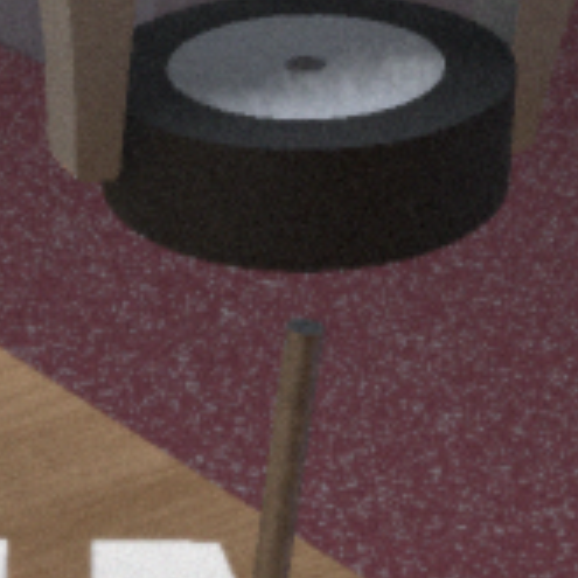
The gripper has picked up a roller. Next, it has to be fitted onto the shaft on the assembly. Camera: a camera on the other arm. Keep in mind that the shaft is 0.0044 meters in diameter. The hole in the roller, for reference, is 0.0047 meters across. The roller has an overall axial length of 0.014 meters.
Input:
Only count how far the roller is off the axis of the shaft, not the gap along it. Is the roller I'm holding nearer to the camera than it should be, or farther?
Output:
It's farther than it should be.

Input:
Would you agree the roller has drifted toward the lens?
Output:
No

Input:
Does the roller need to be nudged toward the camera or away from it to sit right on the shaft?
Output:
Toward it

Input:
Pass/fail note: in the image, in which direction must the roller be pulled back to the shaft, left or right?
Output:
Right

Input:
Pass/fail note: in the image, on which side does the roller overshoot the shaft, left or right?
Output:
Left

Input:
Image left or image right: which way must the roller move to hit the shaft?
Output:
Image right

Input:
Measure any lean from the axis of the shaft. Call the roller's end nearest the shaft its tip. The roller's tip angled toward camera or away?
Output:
away

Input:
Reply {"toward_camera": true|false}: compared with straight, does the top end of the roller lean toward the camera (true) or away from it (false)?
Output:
{"toward_camera": true}

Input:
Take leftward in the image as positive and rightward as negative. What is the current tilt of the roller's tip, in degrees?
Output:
-7°
